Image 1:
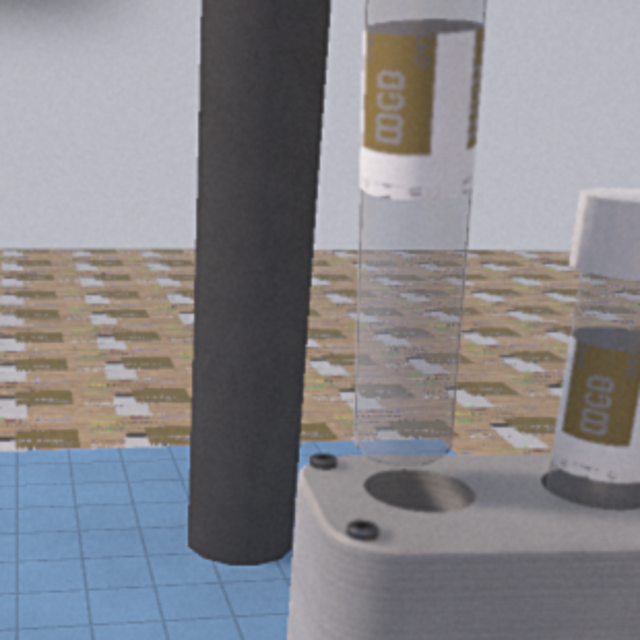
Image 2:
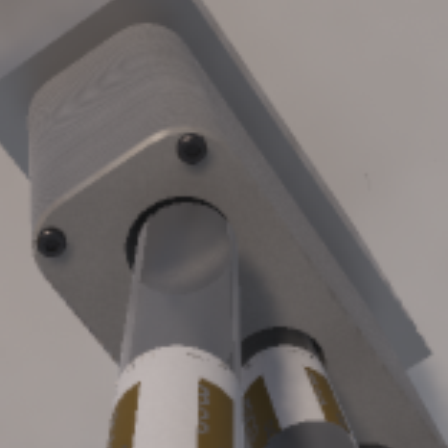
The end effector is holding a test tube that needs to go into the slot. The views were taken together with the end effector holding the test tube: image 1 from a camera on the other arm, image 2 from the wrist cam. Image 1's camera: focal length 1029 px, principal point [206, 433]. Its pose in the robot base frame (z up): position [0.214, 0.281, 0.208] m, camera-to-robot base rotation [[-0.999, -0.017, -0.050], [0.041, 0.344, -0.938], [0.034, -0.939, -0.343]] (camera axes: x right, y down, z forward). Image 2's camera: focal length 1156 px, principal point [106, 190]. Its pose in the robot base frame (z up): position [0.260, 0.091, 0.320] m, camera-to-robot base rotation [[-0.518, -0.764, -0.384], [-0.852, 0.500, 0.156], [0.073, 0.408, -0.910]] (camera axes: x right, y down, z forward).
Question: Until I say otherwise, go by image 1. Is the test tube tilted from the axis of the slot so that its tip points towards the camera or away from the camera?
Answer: Away

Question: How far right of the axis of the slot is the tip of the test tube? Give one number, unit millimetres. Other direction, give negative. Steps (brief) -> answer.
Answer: Tip at [402, 444], slot at [419, 489]
Gap along the axis ≈ 7.6 mm
Pushed straight in, it lands at [398, 484]
Its miss has a component of 21.5 px left
Scale that way ≈ 5.78 px/mm
Offset = 21.5 / 5.78 = 3.7 mm
So: -3.7

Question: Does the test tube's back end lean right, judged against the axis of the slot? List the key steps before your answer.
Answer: Tip at [402, 444]
50 mm back along its center line: [417, 157]
If it were straight, that would be at [433, 149]
The difference has a component of 14.5 px left
At about 6.56 px/mm, that's 14.5 / 6.56 = 2.2 mm
Its back end leans asin(2.2 / 50) = 3° that way, so its tip points right
So: No

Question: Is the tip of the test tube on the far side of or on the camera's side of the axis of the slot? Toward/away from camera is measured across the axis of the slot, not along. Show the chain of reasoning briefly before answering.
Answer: Image 1: tip at [402, 444], slot at [419, 489]
Image 2: tip at [187, 245], slot at [179, 246]
Let g be the gap along the axis, d the offset away from image 1's camera, and s the offset to the right in image 1
s ≈ -3.7 mm
In image 1 it looks 7.5 mm out along the axis: 0.93 g + 0.38 d = 7.5
In image 2 it looks 1.3 mm across the axis (right is positive): 1.0 d + 0.01 s = 1.3
Solving: g = 7.5 mm, d = 1.3 mm
So: Far side
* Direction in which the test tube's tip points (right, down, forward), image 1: [0.04, 0.88, 0.47]
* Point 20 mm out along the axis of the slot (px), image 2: [196, 302]
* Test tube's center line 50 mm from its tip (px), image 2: [177, 419]
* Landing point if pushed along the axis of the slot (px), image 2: [181, 226]

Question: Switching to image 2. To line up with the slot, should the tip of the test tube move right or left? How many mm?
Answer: Left, 1.3 mm

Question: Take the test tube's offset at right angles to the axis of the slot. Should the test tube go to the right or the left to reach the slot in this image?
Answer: The left
